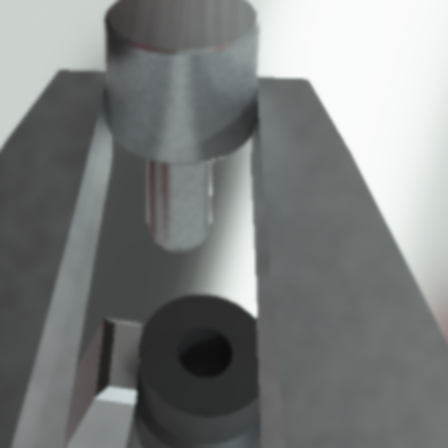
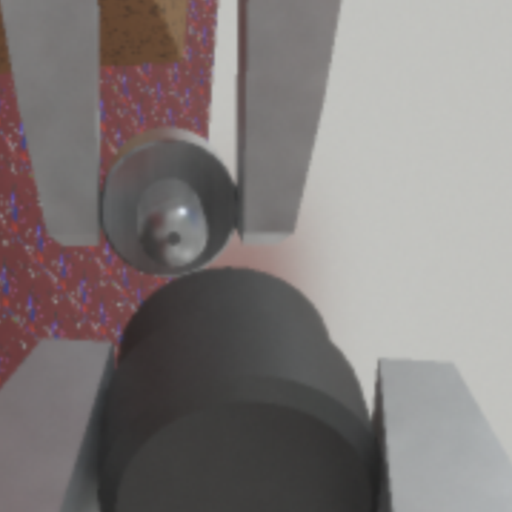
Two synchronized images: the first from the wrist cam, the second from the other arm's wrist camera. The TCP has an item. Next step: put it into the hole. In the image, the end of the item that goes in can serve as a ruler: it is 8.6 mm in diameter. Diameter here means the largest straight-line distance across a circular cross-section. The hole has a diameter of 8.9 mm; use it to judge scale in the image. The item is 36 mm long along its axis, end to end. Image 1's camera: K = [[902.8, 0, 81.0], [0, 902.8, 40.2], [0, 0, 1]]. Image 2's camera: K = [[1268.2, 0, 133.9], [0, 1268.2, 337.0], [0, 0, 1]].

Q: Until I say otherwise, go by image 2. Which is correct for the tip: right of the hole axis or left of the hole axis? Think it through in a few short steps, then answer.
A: Tip at (173, 238), hole at (224, 362)
Gap along the axis ≈ 29.2 mm
Pushed straight in, it lands at (183, 362)
Its miss has a component of 41.2 px left
Scale that way ≈ 10.0 px/mm
Offset = 41.2 / 10.0 = 4.1 mm
Answer: Left

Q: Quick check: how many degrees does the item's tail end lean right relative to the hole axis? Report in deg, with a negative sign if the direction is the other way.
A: -1

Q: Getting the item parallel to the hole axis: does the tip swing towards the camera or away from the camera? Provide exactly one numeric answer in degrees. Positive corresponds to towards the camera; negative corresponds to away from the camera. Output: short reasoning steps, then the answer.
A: Tip at (173, 238)
30 mm back along its center line: (167, 198)
If it were straight, that would be at (167, 147)
The difference has a component of 48.1 px away from the camera
At about 6.57 px/mm, that's 48.1 / 6.57 = 7.3 mm
Its tail end leans asin(7.3 / 30) = 14° that way, so its tip points towards the camera
Answer: -14
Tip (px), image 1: (178, 244)
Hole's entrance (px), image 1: (204, 352)
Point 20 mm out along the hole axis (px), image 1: (207, 282)
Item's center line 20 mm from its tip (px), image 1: (180, 125)
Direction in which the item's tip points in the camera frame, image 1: [0.04, 0.88, 0.47]
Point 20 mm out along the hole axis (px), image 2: (212, 272)
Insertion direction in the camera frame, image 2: [0.00, 0.49, -0.87]
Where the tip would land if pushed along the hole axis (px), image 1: (179, 350)
